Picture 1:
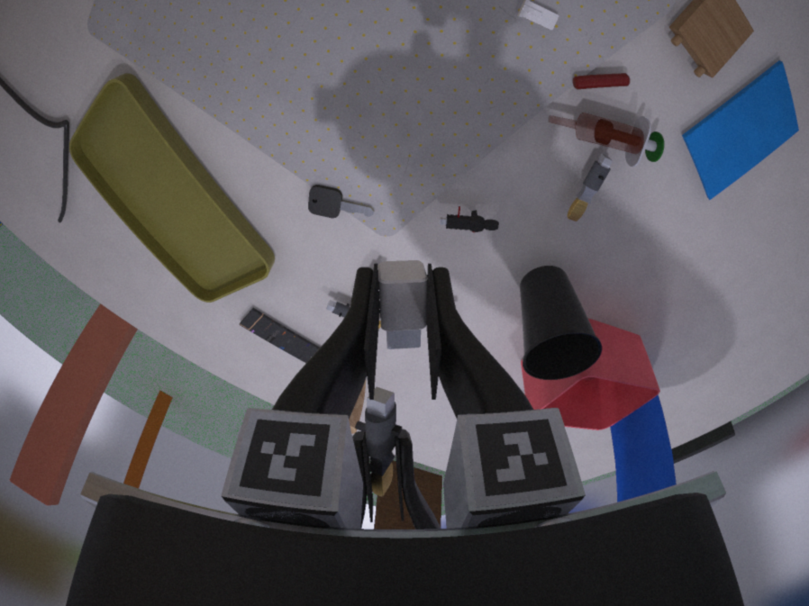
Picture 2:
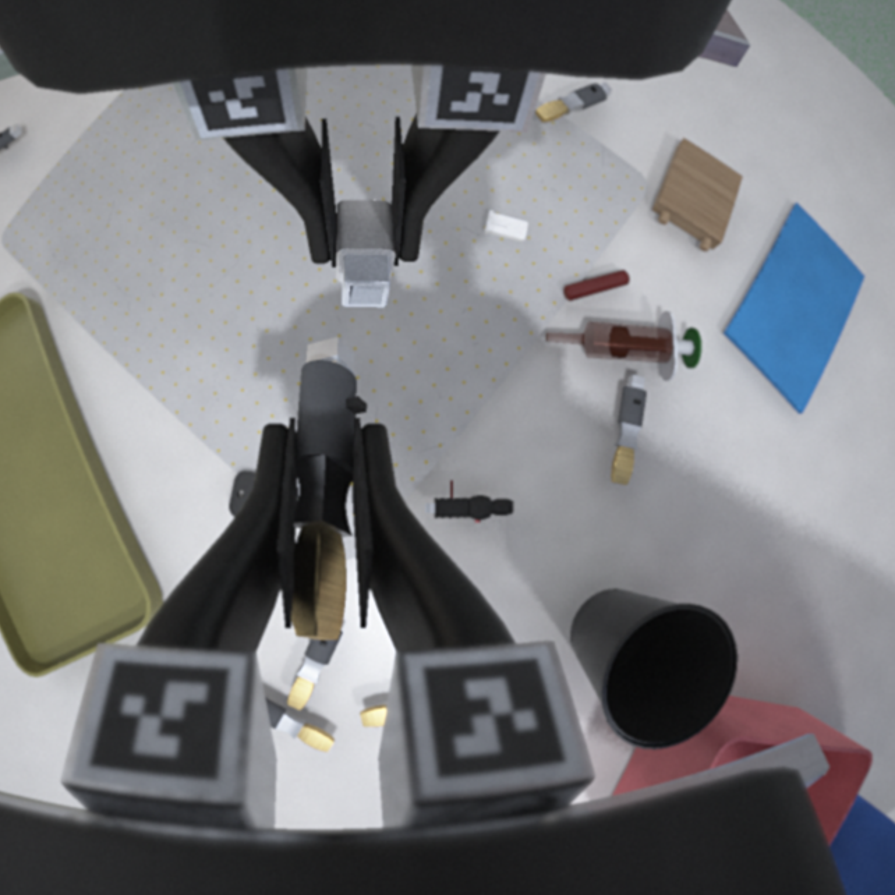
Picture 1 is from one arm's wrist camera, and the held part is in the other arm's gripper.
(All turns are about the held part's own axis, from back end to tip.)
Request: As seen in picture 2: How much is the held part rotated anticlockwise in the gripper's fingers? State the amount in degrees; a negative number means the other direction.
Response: 29
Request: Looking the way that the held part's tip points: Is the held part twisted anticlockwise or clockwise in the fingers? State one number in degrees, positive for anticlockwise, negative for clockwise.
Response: 29
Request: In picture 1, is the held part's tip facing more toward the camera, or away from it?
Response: toward
